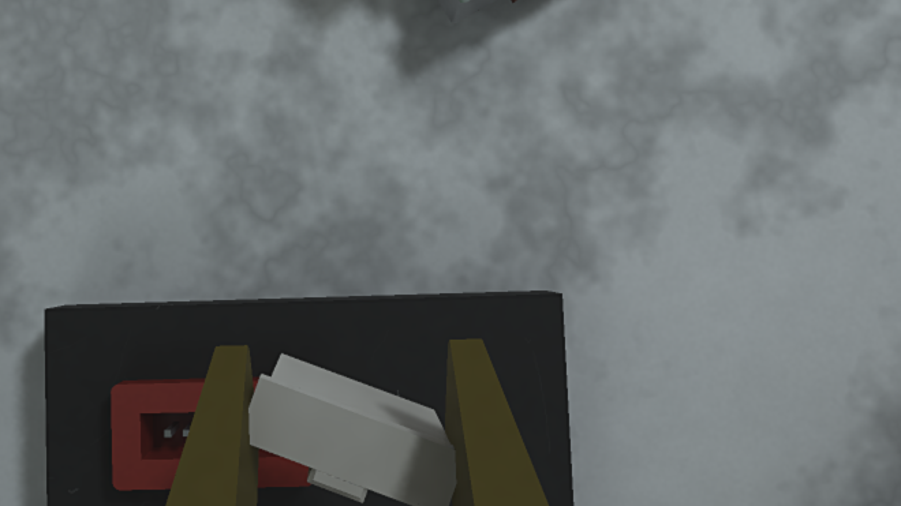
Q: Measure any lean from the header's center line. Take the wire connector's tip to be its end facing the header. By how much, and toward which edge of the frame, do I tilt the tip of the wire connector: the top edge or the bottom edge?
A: 2° toward the bottom edge

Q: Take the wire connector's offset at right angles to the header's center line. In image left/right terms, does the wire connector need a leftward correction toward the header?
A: Yes

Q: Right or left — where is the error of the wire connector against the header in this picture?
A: Right

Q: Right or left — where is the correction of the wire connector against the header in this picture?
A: Left

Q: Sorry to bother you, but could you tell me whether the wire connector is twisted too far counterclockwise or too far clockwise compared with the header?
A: Clockwise

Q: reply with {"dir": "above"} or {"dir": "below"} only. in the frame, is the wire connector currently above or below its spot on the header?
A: {"dir": "above"}

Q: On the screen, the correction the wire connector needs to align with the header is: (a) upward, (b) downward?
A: (b) downward

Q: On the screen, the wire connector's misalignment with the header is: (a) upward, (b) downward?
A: (a) upward

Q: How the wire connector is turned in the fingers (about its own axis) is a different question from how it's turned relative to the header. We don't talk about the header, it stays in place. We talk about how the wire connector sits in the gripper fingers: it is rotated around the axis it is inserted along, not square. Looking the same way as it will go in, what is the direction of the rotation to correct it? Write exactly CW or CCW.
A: CCW

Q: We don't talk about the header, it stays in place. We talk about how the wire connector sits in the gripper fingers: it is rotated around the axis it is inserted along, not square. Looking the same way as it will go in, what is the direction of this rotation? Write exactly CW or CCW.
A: CW

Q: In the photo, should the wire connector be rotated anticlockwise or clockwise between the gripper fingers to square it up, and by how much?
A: It should be rotated 22° anticlockwise between the fingers.
